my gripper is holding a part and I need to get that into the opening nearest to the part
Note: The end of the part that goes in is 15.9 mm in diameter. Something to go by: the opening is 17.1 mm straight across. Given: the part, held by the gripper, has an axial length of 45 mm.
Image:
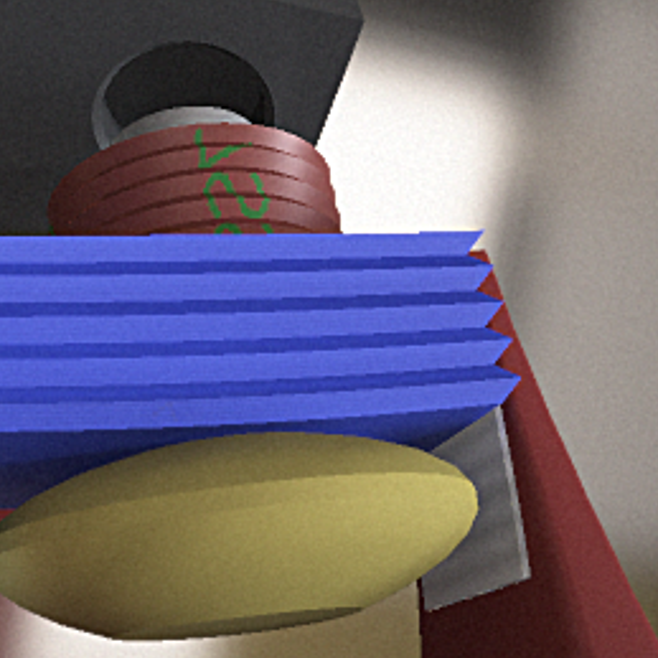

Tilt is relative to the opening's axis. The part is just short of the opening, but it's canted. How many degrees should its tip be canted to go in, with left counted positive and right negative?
-6°
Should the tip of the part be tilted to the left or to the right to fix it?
The tip should be tilted to the right.
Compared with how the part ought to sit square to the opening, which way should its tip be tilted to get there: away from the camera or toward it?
Away from the camera
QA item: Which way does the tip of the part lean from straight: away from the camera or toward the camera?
The tip leans 20° toward the camera.
